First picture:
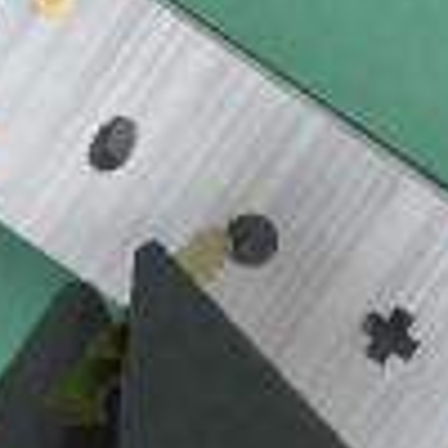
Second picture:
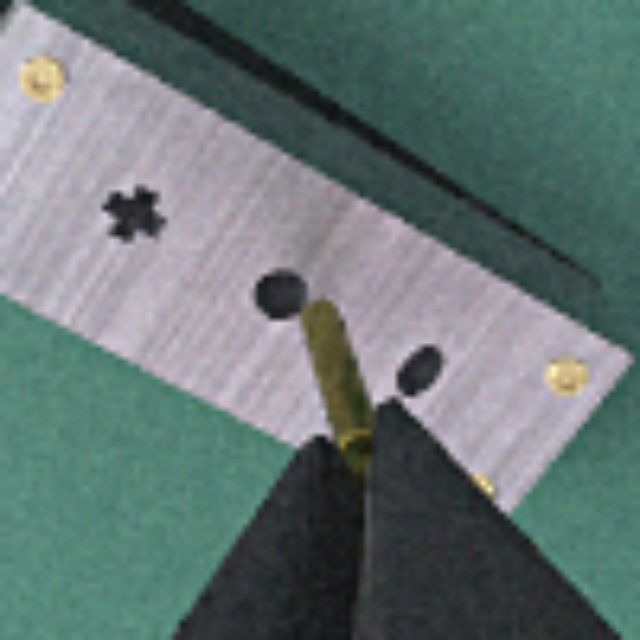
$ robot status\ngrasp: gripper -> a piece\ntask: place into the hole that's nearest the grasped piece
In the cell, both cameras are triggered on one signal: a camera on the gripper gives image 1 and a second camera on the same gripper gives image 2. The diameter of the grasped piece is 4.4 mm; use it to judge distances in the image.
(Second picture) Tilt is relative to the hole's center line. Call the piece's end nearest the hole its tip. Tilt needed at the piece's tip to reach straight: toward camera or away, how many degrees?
Toward, 2°

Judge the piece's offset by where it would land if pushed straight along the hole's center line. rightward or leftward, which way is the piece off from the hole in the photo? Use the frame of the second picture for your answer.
rightward

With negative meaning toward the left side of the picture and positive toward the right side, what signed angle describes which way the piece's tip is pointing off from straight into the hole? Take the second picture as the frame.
-4°

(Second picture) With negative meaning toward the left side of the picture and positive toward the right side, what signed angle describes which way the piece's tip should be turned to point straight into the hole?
+4°
